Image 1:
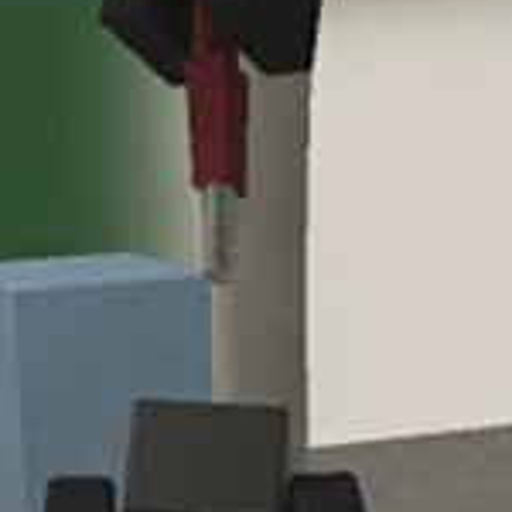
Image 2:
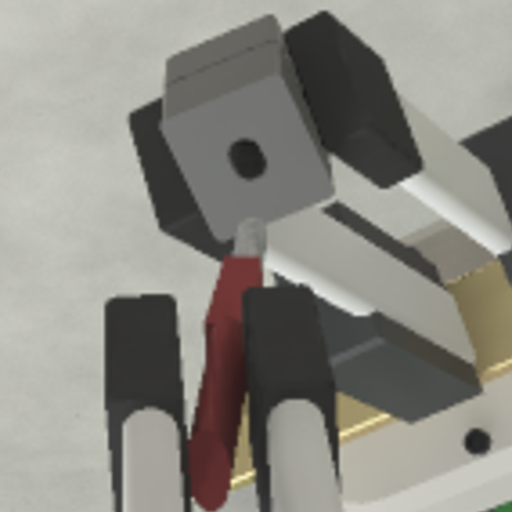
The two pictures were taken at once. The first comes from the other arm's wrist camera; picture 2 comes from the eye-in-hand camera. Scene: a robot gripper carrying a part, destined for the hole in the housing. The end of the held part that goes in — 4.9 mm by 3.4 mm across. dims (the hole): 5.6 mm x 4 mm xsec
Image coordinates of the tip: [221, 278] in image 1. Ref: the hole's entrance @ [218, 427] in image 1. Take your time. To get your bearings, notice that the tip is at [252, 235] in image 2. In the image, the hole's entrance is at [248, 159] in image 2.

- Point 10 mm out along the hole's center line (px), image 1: [225, 340]
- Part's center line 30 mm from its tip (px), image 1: [216, 49]
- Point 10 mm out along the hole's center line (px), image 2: [249, 193]
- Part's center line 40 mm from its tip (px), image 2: [217, 422]
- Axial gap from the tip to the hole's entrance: 16.5 mm
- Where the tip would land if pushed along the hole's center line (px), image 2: [250, 177]
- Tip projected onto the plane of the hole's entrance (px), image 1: [209, 420]
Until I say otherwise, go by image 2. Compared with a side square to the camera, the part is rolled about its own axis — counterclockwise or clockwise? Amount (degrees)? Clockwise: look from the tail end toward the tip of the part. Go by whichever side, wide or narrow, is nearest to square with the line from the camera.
Counterclockwise, 13°
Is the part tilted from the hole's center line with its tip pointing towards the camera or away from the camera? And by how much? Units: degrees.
0°
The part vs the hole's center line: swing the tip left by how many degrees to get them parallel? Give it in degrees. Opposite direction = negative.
6
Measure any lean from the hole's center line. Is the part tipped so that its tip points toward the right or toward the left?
Its tip points toward the right.
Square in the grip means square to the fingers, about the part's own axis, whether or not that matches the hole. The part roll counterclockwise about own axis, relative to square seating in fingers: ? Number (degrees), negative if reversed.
0
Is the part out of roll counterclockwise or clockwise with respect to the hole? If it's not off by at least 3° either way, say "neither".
Clockwise
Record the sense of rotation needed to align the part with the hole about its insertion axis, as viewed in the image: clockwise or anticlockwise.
anticlockwise
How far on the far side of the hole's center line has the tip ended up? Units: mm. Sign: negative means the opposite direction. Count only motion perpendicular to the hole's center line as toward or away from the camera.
2.5
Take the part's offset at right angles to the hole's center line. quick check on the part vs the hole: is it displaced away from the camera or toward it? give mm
away from the camera, 2.5 mm
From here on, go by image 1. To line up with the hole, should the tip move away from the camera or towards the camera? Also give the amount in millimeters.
Away, 2.2 mm
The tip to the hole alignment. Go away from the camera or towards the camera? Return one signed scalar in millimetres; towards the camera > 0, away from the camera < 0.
-2.2
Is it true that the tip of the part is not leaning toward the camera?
No
